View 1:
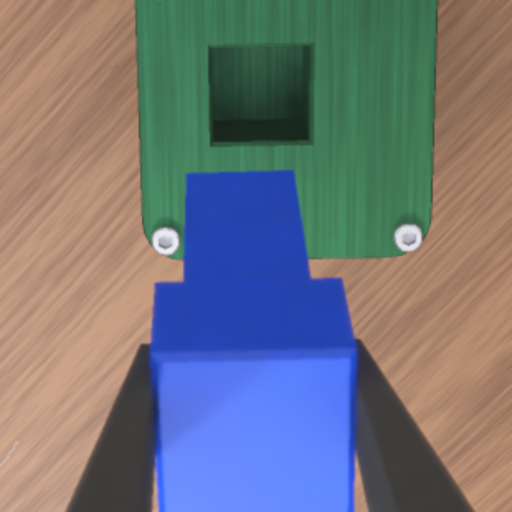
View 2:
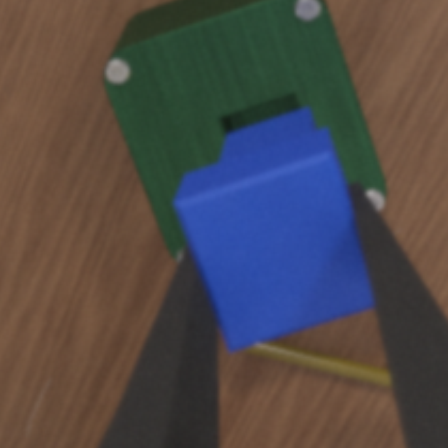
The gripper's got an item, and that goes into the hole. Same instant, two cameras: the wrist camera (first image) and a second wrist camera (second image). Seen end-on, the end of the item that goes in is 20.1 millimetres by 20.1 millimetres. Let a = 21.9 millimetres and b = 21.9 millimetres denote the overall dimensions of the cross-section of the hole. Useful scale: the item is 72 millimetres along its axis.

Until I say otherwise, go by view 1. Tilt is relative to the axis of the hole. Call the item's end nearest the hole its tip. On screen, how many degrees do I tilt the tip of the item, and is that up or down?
7°, down
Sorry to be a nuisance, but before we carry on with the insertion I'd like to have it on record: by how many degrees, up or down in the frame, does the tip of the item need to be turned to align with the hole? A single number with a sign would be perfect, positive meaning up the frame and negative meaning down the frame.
-7°
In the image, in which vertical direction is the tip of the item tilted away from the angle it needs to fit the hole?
Up
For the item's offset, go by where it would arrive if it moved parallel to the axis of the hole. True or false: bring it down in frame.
False
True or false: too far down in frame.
True
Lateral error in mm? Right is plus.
-5.8 mm
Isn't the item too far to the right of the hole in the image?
No
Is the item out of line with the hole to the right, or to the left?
left
